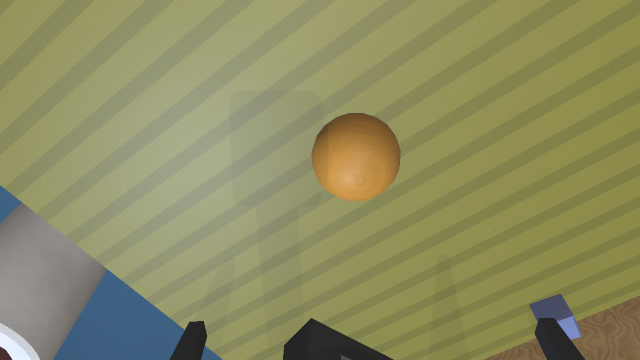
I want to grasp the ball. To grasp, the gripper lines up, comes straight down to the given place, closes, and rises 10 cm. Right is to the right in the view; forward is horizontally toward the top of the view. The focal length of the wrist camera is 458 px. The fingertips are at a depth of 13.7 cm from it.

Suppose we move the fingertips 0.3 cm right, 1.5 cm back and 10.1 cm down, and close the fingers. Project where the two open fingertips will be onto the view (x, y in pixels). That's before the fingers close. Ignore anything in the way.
[261, 191] and [457, 187]

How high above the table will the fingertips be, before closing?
1.4 cm

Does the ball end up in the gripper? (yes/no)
no
